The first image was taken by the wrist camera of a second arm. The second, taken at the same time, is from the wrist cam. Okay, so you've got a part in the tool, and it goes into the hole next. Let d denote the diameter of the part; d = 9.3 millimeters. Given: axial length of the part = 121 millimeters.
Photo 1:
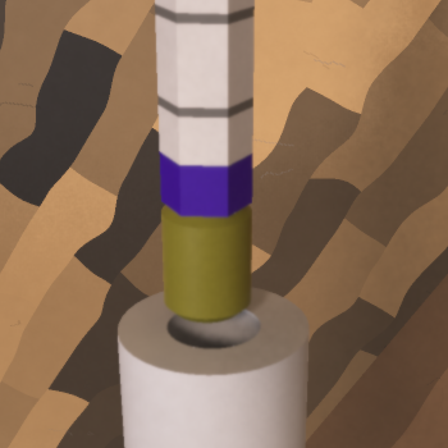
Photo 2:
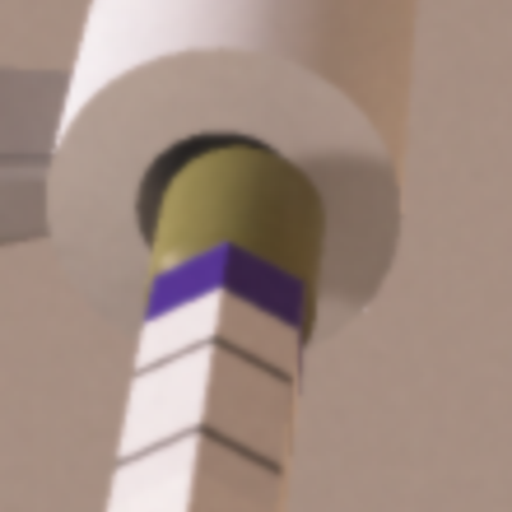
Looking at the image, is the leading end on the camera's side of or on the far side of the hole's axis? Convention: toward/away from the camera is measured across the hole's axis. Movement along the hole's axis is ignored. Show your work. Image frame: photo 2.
Photo 2: leading end at (244, 213), hole at (223, 210)
Photo 1: leading end at (207, 306), hole at (213, 325)
Let g be the gap along the axis, d the offset away from photo 2's camera, and s the offset to the right in photo 2
s ≈ 1.2 mm
In photo 2 it looks -0.1 mm out along the axis: 0.46 g + 0.89 d - 0.01 s = -0.1
In photo 1 it looks 2.0 mm out along the axis: 0.88 g - 0.09 d + 0.47 s = 2.0
Solving: g = 1.5 mm, d = -0.9 mm
Final answer: camera's side
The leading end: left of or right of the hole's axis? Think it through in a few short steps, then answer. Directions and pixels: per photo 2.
Leading end at (244, 213), hole at (223, 210)
Gap along the axis ≈ 1.6 mm
Pushed straight in, it lands at (246, 200)
Its miss has a component of 21.5 px right
Scale that way ≈ 17.6 px/mm
Offset = 21.5 / 17.6 = 1.2 mm
Final answer: right
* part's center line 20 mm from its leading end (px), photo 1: (206, 126)
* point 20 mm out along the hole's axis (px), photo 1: (211, 145)
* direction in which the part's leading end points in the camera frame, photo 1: [-0.02, 0.91, 0.42]
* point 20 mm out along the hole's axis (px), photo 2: (194, 385)
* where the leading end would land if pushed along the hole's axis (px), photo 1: (208, 319)
